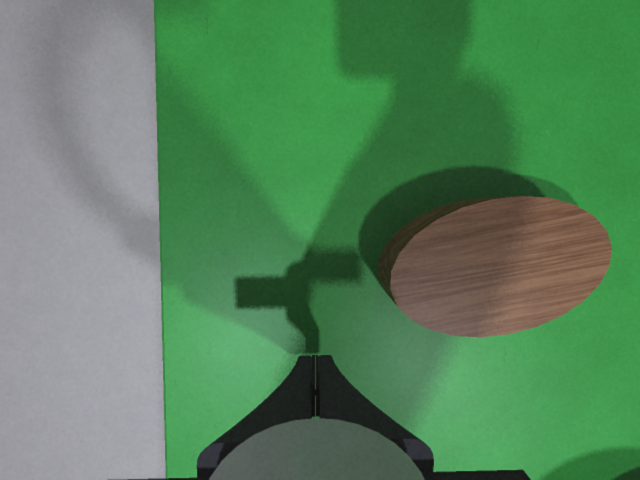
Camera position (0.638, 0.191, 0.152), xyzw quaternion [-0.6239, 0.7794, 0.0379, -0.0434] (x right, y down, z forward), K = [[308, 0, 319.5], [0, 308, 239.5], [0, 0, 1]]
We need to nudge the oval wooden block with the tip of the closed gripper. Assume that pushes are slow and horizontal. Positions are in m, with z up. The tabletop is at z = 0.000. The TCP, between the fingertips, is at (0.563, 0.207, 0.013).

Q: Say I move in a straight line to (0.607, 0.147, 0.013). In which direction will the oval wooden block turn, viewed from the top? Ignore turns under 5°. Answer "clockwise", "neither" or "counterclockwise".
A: clockwise
